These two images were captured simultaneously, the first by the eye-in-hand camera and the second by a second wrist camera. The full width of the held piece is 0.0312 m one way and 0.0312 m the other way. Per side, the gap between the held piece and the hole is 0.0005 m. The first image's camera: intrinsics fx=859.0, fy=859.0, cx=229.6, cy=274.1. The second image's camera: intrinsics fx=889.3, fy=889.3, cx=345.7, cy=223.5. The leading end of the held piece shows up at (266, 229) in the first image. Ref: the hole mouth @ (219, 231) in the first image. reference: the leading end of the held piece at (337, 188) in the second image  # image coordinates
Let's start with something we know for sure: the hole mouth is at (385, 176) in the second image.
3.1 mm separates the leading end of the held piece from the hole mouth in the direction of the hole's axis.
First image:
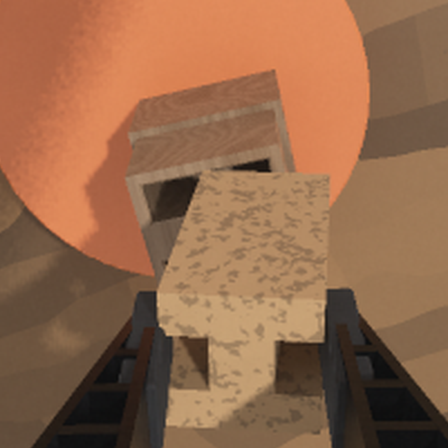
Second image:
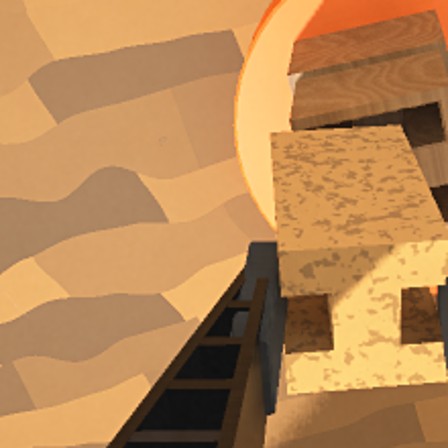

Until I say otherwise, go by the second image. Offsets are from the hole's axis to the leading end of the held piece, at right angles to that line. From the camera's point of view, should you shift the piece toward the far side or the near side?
The near side
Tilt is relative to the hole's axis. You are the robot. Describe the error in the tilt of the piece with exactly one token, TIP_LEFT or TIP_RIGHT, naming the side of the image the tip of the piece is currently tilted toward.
TIP_LEFT
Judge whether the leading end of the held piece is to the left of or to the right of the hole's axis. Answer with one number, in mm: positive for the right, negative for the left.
-12
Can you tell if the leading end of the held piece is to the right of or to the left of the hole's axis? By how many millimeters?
Left, 12 mm
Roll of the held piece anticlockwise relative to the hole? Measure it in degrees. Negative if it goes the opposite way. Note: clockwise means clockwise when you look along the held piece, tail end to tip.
-12
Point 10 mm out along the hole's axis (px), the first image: (218, 248)
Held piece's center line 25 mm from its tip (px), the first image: (257, 278)
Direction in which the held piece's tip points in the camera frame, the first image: [0.12, -0.49, 0.87]
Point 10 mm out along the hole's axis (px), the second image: (387, 194)
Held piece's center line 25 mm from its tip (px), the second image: (347, 235)
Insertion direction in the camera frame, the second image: [0.01, -0.47, 0.88]
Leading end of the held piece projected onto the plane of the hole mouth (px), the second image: (337, 183)
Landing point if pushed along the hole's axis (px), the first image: (265, 224)
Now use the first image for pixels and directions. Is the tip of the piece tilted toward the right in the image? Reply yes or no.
yes
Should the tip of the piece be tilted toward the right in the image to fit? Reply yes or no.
no
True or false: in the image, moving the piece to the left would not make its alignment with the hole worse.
True
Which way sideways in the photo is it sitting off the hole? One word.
right
